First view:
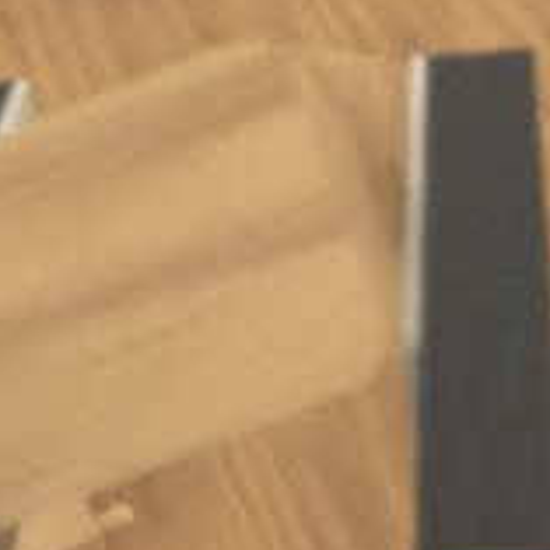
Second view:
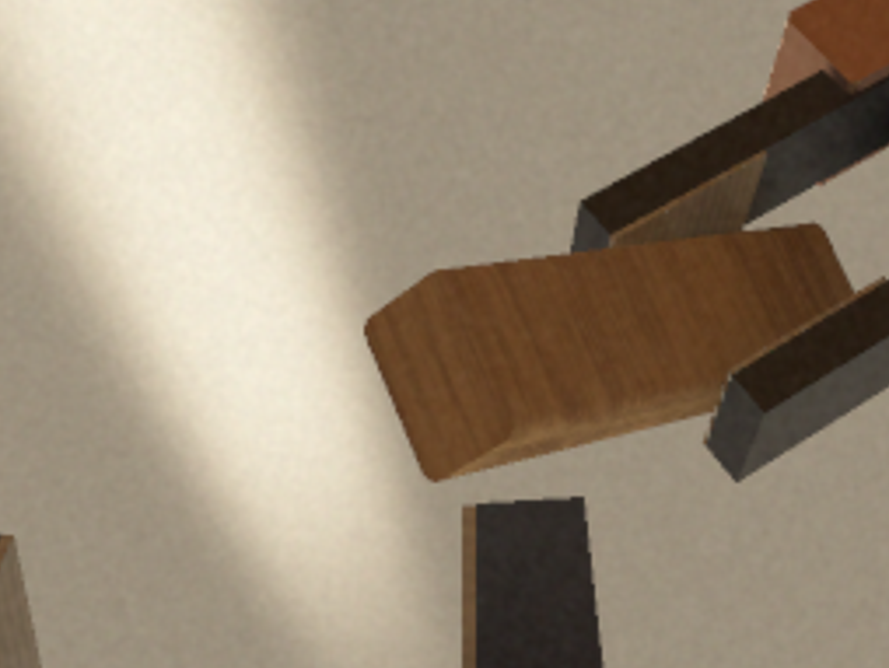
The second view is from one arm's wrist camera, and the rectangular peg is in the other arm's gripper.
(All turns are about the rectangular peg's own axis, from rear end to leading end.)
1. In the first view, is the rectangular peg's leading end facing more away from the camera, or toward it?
away
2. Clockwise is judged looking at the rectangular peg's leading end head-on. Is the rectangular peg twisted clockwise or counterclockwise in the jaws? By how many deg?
18.2° clockwise
